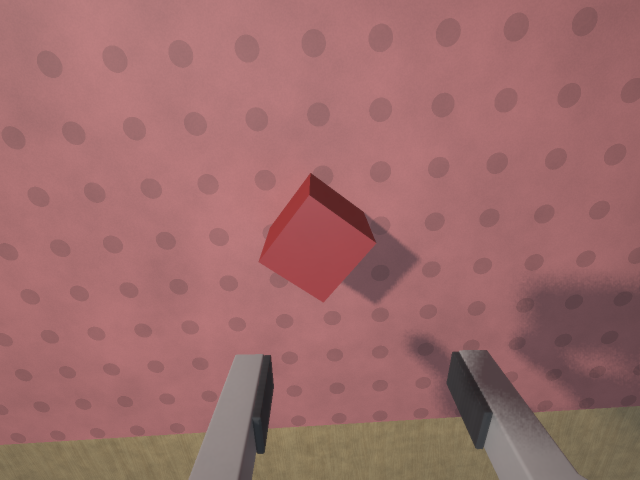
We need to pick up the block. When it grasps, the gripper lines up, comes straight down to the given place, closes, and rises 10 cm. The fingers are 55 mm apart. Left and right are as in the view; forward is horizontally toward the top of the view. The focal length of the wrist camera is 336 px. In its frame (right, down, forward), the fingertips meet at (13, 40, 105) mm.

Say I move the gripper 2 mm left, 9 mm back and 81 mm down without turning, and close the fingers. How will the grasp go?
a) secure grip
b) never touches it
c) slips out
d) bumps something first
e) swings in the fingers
d

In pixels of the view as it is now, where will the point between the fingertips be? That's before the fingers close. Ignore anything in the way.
(338, 270)

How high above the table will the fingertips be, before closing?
26 mm

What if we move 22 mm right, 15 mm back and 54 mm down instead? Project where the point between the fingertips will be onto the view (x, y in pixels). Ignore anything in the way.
(390, 306)

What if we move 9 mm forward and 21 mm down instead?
(354, 305)

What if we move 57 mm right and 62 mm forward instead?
(610, 171)

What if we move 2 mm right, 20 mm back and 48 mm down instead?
(349, 323)

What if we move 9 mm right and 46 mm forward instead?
(404, 231)

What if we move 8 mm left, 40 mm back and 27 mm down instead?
(329, 392)

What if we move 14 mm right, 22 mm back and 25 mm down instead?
(384, 363)

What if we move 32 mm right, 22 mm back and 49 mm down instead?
(412, 325)
